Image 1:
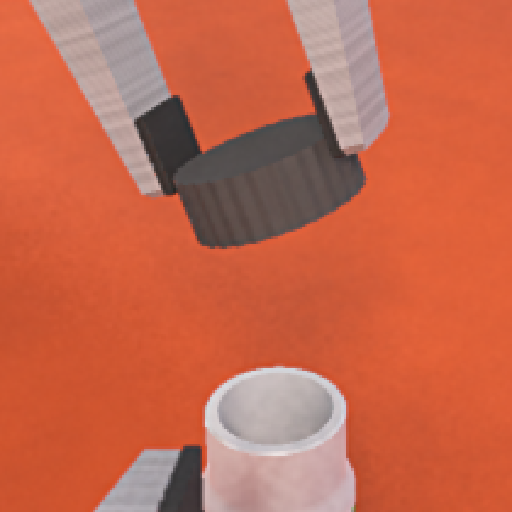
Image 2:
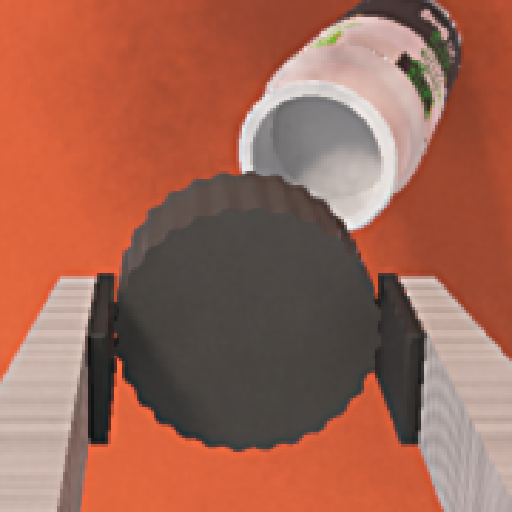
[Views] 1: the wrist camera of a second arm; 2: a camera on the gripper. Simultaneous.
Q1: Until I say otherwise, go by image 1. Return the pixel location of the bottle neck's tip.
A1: [275, 407]
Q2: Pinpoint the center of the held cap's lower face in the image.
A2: [281, 207]
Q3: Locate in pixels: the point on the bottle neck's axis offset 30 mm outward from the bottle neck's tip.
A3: [272, 282]
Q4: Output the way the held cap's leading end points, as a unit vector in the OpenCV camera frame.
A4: [0.32, 0.90, 0.29]
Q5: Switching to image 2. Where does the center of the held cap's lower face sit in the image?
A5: [240, 286]
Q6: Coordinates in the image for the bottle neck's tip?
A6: [315, 160]
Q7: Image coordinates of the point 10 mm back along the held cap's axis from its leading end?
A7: [246, 322]
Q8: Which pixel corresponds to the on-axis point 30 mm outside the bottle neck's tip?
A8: [270, 218]
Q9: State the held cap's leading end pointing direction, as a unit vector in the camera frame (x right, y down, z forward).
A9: [0.00, -0.22, 0.98]
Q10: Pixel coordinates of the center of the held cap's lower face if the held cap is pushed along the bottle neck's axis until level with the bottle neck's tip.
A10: [312, 185]
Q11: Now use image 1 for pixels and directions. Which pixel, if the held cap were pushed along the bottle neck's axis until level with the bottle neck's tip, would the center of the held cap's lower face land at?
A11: [286, 394]
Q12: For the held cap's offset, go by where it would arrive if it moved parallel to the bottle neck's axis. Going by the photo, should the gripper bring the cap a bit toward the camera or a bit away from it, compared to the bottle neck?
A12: A bit toward the camera, 4.3 mm.
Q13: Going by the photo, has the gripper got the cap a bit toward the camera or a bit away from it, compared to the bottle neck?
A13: A bit away from the camera, 4.3 mm.
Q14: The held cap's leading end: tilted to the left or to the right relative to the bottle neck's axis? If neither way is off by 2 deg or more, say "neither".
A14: right
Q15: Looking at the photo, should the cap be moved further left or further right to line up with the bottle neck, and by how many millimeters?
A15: Further left, 2.2 mm
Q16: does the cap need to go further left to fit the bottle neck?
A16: yes
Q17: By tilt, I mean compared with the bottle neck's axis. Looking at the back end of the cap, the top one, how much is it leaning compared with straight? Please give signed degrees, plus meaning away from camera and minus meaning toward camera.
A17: +10.1°
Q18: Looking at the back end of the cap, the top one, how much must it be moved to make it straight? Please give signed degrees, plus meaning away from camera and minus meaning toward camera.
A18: -10.1°
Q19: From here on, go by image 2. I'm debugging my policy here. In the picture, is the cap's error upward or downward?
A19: Downward
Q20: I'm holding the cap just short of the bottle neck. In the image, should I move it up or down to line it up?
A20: up
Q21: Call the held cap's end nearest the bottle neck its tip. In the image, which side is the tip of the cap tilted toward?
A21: Left
